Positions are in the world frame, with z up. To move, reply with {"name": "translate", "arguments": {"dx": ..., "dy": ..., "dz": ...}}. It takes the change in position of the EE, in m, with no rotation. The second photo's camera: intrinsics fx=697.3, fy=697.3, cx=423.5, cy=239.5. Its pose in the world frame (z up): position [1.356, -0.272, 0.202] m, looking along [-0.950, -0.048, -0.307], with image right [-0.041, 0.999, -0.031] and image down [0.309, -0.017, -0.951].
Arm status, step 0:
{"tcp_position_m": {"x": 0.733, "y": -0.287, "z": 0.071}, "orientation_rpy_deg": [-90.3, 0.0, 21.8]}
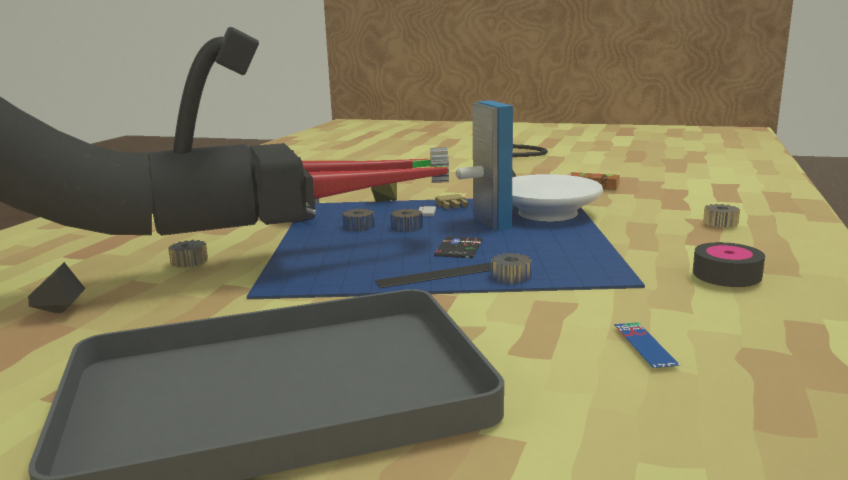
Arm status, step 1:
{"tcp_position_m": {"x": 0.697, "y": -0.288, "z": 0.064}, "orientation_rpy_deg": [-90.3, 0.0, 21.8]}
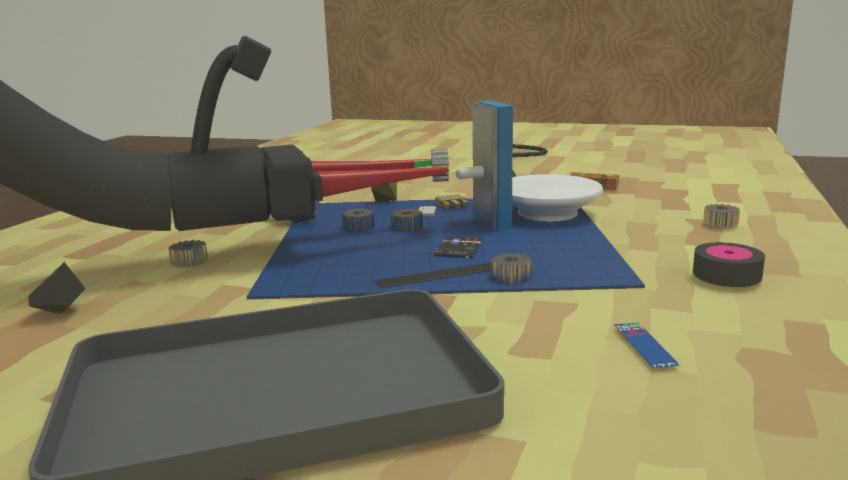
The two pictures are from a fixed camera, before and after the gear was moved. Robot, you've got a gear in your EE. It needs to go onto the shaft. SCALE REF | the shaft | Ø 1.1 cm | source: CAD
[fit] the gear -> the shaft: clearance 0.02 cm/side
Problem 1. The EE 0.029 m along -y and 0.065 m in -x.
{"name": "translate", "arguments": {"dx": -0.065, "dy": -0.029, "dz": 0.000}}
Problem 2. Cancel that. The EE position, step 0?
{"x": 0.733, "y": -0.287, "z": 0.071}
